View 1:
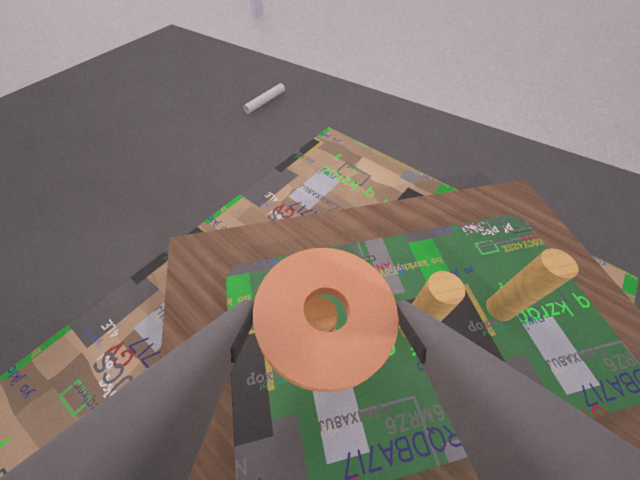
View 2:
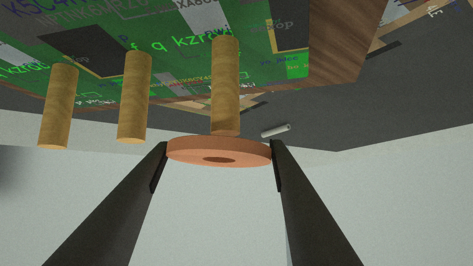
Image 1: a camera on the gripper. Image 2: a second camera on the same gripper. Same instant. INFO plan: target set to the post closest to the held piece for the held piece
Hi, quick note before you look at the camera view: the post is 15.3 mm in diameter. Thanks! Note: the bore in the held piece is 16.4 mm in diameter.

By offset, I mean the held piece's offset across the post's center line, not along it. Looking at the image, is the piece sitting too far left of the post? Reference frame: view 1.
No

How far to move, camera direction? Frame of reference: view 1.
3.0 mm away from the camera.

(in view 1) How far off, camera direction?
3.0 mm too close to the camera.

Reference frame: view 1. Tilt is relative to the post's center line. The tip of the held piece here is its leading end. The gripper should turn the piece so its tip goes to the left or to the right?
So the tip goes to the right.
